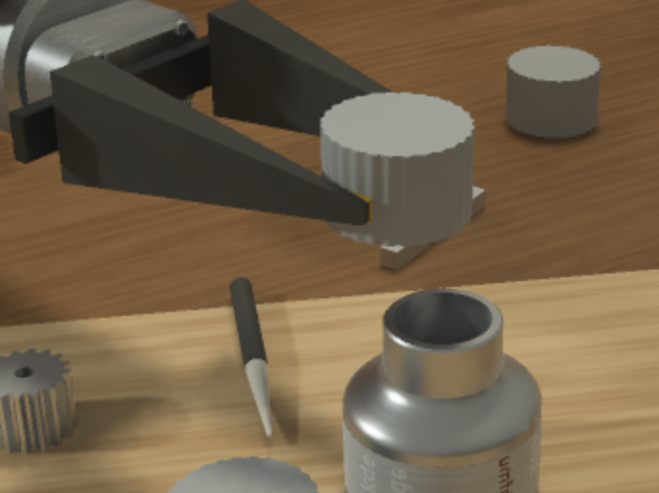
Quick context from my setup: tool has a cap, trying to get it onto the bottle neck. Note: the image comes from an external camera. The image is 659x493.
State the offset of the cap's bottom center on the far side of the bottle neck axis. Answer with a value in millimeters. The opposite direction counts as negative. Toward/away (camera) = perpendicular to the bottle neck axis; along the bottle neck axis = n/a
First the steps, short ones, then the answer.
Bottom at (397, 210), bottle neck at (443, 317)
Gap along the axis ≈ 30.1 mm
Pushed straight on, it lands at (399, 298)
Its miss has a component of 19.8 px to the far side
Scale that way ≈ 1.74 px/mm
Offset = 19.8 / 1.74 = 11.4 mm
Final answer: 11.4
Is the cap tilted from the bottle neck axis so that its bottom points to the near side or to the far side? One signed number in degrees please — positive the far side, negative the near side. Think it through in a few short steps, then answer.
Bottom at (397, 210)
20 mm back along its center line: (397, 149)
If it were straight, that would be at (397, 149)
The difference has a component of 0.1 px to the near side
At about 1.51 px/mm, that's 0.1 / 1.51 = 0.1 mm
Its top leans asin(0.1 / 20) = 0° that way
Final answer: 0
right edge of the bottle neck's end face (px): (501, 317)
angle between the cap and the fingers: 90°
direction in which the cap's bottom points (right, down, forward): [-0.06, 0.87, 0.48]
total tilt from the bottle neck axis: 1°
